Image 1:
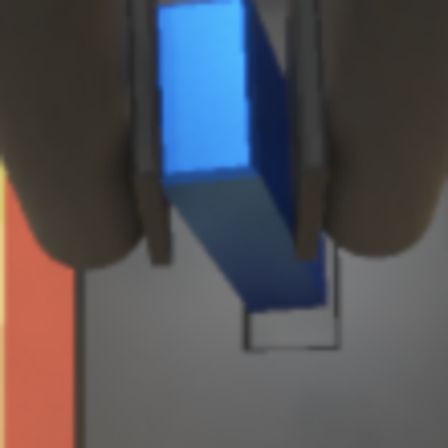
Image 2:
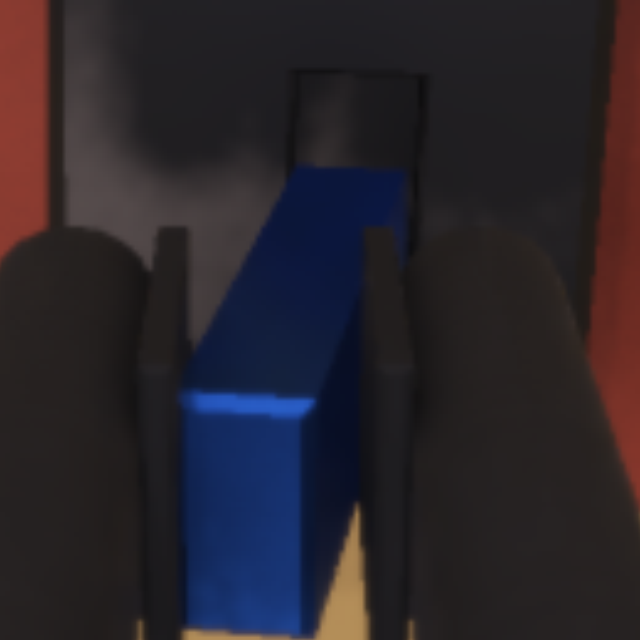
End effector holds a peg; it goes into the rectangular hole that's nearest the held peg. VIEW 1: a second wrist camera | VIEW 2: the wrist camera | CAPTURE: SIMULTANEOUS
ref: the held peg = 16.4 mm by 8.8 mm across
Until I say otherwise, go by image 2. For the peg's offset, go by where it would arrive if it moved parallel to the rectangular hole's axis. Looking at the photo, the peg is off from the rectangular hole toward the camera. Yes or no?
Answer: No
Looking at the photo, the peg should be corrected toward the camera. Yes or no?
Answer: Yes
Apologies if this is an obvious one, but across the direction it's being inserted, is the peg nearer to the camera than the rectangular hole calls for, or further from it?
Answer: further
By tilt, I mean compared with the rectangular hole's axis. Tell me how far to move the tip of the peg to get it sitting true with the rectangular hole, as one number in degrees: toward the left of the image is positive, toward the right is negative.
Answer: 7°
